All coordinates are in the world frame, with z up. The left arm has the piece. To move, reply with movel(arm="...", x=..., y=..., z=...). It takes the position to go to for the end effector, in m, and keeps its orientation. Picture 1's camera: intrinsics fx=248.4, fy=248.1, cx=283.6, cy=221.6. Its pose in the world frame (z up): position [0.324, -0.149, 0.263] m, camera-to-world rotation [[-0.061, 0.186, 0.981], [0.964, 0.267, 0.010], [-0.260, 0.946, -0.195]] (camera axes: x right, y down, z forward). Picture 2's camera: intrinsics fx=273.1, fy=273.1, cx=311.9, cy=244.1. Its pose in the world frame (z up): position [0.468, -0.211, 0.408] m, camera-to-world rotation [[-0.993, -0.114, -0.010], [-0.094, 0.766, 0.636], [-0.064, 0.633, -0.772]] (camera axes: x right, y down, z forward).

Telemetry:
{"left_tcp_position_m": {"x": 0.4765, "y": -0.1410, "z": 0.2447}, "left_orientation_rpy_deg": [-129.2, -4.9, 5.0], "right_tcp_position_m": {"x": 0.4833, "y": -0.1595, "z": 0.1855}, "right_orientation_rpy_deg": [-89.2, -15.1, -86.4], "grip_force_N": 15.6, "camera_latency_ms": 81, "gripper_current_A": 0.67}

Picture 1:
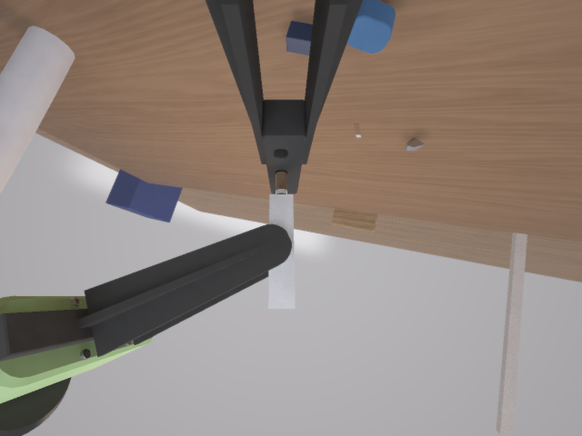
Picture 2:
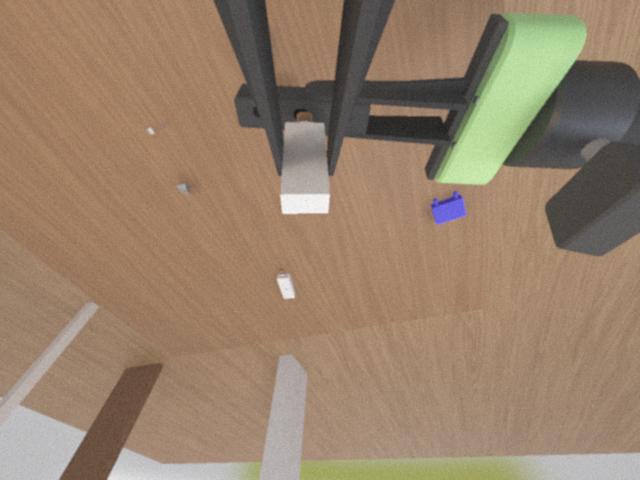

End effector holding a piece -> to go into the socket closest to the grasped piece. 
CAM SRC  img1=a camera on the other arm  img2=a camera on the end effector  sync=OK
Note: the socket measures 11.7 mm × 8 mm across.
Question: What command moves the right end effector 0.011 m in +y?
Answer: movel(arm="right", x=0.4833, y=-0.1485, z=0.1855)
